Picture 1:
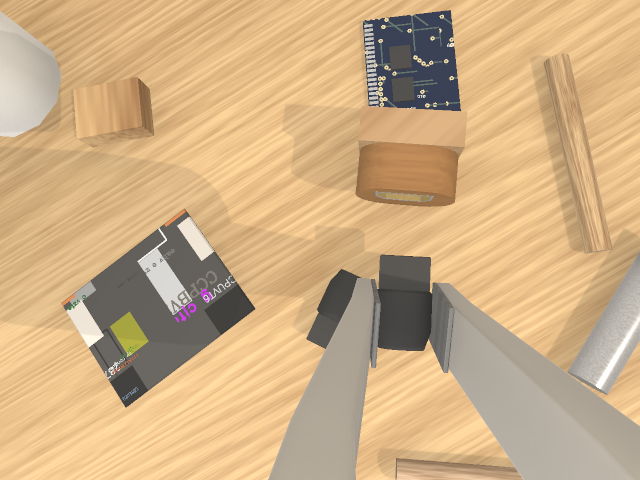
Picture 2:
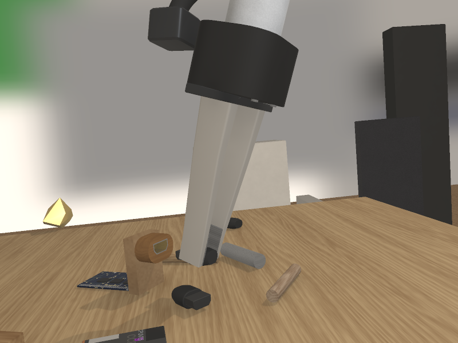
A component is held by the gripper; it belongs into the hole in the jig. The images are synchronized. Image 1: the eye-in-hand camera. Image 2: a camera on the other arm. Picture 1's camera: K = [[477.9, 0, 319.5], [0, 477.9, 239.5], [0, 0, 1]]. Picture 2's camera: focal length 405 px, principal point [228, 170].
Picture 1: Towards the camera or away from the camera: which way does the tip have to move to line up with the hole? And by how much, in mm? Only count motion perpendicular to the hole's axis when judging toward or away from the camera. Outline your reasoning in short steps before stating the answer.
Picture 1: tip at [404, 256], hole at [403, 197]
Picture 2: tip at [181, 253], hole at [160, 246]
Let g be the gap along the axis, d the offset away from picture 1's camera, and s the offset to the right in picture 1
s ≈ 1.9 mm
In picture 1 it looks 19.2 mm out along the axis: 0.97 g + 0.23 d = 19.2
In picture 2 it looks 3.8 mm across the axis (down is positive): 0.93 d - 0.37 s = 3.8
Solving: g = 18.6 mm, d = 4.8 mm
Answer: Towards, 4.8 mm
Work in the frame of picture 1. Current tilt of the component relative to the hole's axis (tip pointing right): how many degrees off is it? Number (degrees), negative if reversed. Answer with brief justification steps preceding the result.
Tip at [404, 256]
20 mm back along its center line: [401, 318]
If it were straight, that would be at [399, 318]
The difference has a component of 2.9 px right
At about 3.16 px/mm, that's 2.9 / 3.16 = 0.9 mm
Its tail end leans asin(0.9 / 20) = 3° that way, so its tip points left
Answer: -3
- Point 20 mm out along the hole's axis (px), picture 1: [398, 258]
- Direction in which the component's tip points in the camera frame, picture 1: [0.06, -0.99, 0.09]
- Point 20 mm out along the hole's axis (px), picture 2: [180, 248]
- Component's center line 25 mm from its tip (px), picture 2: [207, 256]
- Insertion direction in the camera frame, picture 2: [-0.86, 0.03, 0.51]
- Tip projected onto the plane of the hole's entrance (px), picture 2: [163, 251]
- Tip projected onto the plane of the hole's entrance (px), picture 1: [409, 200]
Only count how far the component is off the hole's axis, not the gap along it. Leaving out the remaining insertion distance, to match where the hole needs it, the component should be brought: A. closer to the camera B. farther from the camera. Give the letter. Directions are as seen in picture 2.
A
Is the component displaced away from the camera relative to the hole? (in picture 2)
Yes
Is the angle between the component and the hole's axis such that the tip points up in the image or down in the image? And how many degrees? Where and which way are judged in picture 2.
Up, 1°
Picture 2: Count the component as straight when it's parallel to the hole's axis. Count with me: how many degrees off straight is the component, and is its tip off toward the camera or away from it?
3 degrees, toward the camera.
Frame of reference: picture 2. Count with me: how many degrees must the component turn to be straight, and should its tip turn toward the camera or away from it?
3 degrees, away from the camera.
